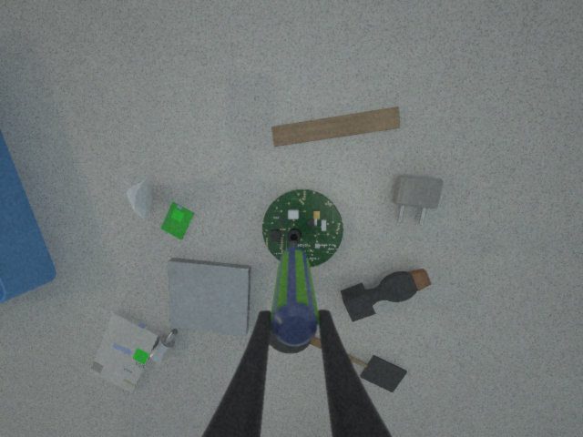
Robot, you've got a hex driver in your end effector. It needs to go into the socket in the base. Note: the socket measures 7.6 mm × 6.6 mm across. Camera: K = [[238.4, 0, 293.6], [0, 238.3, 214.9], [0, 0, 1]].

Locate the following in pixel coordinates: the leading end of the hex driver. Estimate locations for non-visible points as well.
[293, 244]
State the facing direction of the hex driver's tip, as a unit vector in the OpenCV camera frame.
[-0.01, -0.19, 0.98]
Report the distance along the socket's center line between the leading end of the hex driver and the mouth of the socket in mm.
Hard to tell at this size: roughly 0 to 19 mm. A closer look would settle it.
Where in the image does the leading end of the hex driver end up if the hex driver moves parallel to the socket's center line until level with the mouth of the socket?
[294, 239]
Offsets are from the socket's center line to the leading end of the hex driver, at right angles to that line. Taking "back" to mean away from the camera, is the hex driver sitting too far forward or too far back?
too far back
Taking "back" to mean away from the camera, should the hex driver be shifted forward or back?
forward
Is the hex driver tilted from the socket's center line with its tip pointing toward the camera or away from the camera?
Away
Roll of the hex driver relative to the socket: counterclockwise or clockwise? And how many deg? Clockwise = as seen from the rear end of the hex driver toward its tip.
Unclear from this view: probably between 14° clockwise and 18° counterclockwise. A closer look or another angle would help.
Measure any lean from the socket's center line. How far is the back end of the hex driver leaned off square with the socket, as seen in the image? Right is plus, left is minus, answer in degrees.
5°
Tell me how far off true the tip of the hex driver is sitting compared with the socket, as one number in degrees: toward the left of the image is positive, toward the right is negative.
5°
